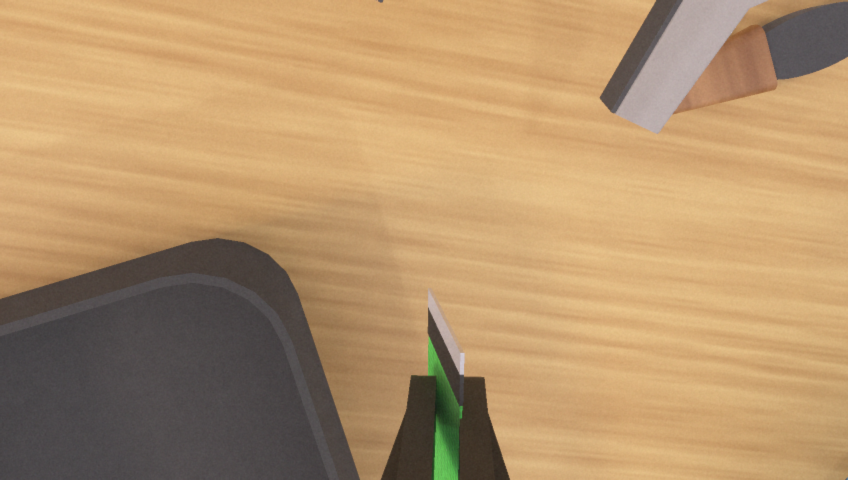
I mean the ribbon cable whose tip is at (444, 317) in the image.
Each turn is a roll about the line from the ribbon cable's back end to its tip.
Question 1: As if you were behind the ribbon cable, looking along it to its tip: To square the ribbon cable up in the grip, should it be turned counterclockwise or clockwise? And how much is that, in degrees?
13 deg counterclockwise
